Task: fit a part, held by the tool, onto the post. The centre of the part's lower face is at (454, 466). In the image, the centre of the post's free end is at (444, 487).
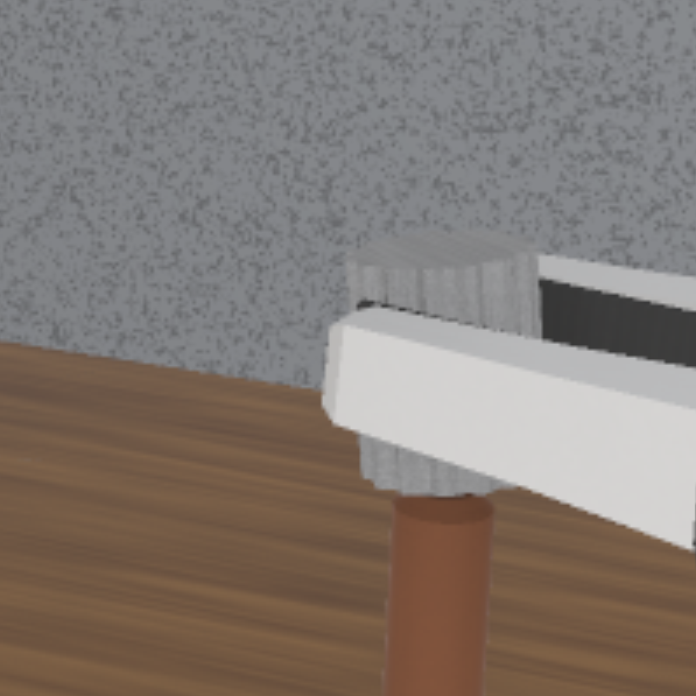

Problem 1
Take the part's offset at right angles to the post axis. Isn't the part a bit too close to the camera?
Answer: Yes
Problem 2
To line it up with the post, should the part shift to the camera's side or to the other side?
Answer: the other side
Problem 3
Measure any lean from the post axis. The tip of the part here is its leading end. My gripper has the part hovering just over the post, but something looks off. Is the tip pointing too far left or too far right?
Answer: Too far right.
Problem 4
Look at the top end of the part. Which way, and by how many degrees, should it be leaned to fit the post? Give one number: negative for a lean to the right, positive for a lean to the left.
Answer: -7°
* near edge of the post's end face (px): (444, 500)
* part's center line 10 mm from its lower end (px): (446, 349)
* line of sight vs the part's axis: 72 degrees
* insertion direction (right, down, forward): [-0.03, 0.97, 0.24]
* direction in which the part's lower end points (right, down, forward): [0.08, 0.98, 0.19]
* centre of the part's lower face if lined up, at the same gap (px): (446, 455)
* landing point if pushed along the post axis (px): (452, 499)
